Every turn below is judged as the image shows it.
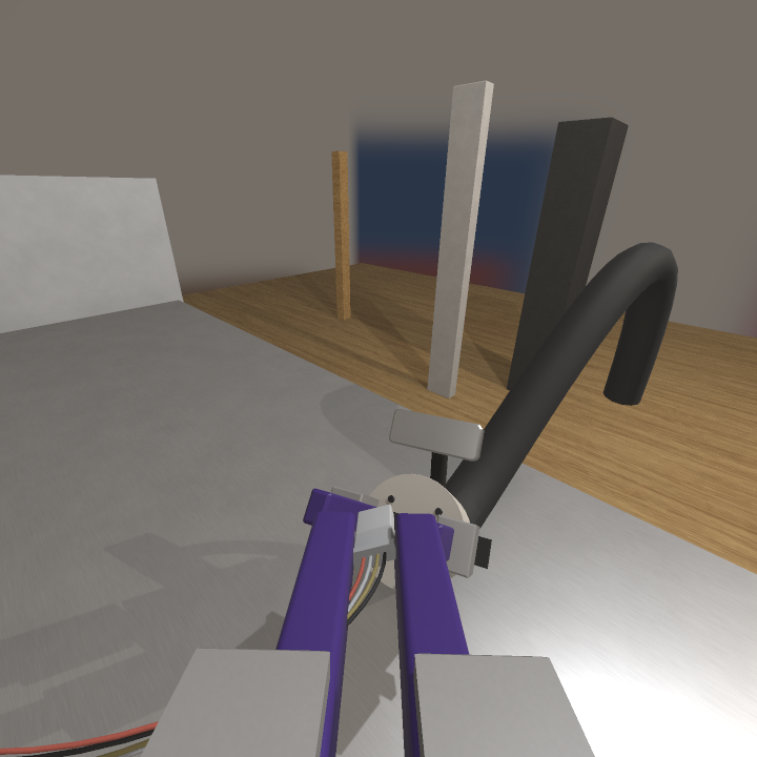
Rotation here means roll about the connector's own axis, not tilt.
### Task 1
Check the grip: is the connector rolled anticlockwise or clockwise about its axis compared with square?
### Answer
Anticlockwise
